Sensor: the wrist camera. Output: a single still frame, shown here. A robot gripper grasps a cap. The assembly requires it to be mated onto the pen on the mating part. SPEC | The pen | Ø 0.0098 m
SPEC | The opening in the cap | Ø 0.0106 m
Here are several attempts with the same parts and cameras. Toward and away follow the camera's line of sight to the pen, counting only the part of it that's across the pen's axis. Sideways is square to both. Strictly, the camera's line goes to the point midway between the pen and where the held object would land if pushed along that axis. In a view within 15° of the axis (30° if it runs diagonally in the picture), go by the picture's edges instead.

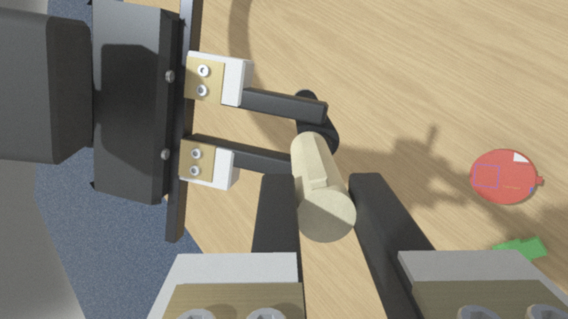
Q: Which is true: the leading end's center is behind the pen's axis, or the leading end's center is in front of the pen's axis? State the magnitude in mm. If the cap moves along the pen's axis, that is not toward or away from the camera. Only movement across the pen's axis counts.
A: 4 mm in front
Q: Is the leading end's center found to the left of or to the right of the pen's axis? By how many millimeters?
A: 5 mm left
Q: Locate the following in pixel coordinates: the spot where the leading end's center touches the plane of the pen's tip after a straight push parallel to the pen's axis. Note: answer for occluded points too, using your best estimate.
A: x=308, y=148
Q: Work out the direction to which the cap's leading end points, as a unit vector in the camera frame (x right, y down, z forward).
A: [-0.01, -0.33, 0.94]

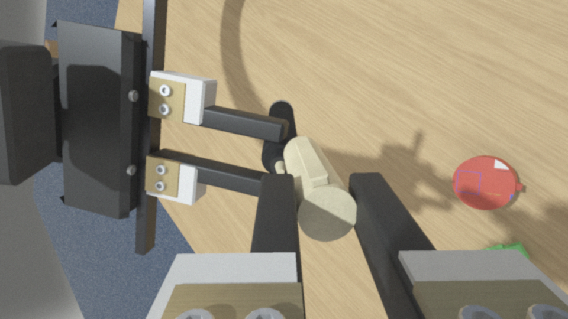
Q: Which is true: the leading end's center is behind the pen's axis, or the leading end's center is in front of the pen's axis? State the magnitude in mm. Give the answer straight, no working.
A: 8 mm in front
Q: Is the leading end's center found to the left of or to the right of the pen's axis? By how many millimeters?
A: 9 mm right
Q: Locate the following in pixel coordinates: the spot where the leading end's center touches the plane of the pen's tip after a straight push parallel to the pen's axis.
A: x=301, y=152
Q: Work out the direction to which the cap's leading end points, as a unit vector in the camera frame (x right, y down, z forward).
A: [-0.06, -0.29, 0.95]

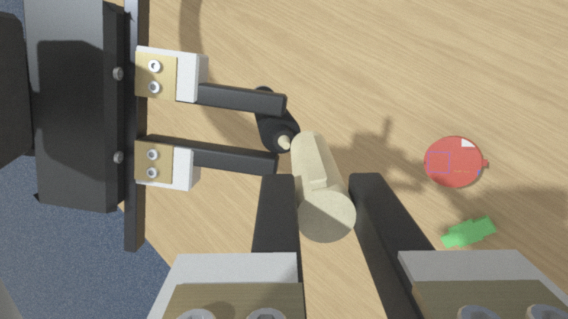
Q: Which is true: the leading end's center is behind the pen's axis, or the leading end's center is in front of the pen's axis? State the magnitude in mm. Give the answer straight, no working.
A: 5 mm behind
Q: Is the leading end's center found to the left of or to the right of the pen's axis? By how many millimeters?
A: 7 mm right
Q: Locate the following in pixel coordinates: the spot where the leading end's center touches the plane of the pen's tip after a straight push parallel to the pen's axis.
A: x=308, y=146
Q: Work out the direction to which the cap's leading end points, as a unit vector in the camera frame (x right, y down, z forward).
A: [-0.01, -0.35, 0.94]

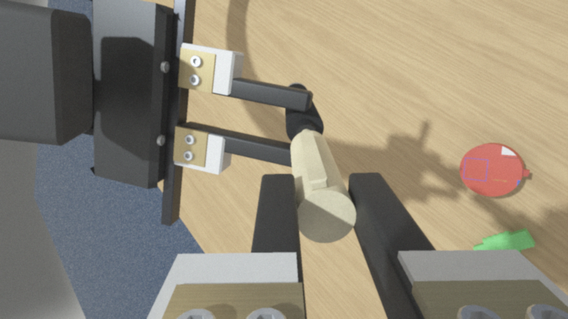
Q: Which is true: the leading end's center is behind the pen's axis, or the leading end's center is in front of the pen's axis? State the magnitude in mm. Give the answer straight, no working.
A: 0 mm
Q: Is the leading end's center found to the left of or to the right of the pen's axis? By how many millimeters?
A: 0 mm
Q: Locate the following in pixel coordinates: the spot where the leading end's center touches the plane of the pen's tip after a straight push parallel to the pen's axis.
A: x=306, y=139
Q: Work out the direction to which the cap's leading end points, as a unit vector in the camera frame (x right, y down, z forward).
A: [-0.01, -0.35, 0.94]
